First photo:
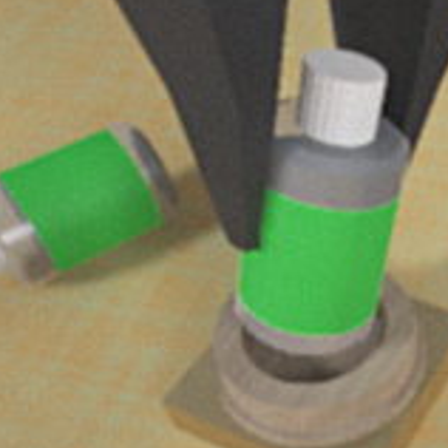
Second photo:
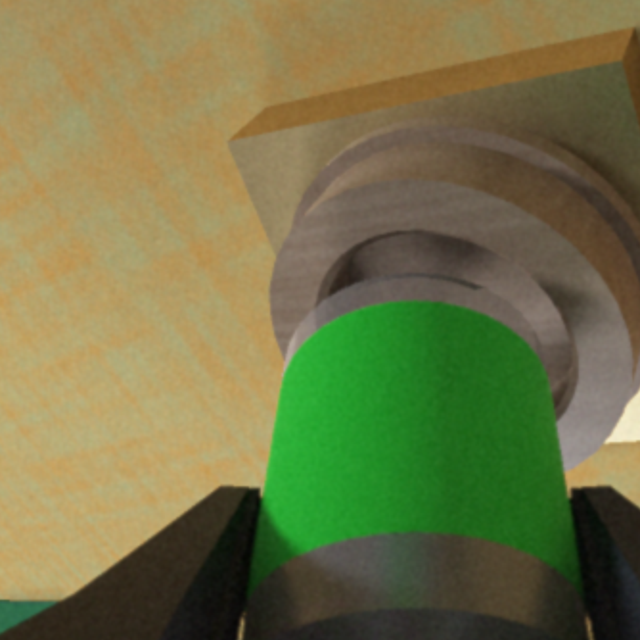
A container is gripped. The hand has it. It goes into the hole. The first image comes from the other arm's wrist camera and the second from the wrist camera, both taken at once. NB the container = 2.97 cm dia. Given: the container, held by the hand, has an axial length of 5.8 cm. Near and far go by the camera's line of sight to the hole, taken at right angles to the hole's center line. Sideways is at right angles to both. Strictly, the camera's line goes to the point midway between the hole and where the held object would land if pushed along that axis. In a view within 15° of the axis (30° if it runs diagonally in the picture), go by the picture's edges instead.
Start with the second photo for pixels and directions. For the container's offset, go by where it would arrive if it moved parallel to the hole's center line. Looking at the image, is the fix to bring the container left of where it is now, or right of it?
The fix is to bring it right.
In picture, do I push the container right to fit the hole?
Yes
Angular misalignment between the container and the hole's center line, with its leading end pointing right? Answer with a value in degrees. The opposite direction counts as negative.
-18
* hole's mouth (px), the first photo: [314, 325]
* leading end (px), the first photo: [304, 316]
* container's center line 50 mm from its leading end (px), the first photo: [338, 107]
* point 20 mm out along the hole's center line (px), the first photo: [300, 264]
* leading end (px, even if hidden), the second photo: [415, 368]
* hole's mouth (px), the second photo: [442, 350]
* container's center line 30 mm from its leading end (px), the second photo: [415, 576]
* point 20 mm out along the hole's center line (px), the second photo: [381, 464]
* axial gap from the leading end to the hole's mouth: 4 mm
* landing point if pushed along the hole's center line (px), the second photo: [427, 346]
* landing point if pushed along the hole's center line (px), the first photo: [307, 329]
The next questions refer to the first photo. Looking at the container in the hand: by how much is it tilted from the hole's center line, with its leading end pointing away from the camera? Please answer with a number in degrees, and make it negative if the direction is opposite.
-9
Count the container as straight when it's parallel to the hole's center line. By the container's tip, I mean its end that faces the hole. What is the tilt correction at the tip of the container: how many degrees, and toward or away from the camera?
9° away from the camera
